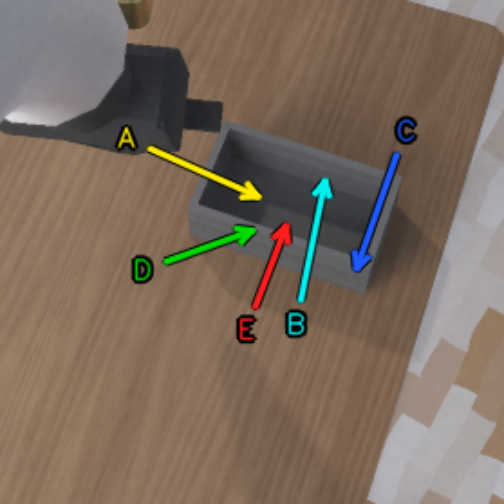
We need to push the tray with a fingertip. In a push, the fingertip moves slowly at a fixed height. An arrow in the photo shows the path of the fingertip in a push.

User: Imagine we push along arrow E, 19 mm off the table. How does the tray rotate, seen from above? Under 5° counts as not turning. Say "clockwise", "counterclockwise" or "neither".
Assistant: neither

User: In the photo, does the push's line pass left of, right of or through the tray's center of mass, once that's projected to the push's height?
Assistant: Through it

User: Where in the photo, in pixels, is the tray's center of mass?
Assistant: (294, 209)

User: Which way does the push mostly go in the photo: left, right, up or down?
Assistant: up

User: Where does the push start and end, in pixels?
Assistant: From (255, 306) to (286, 226)
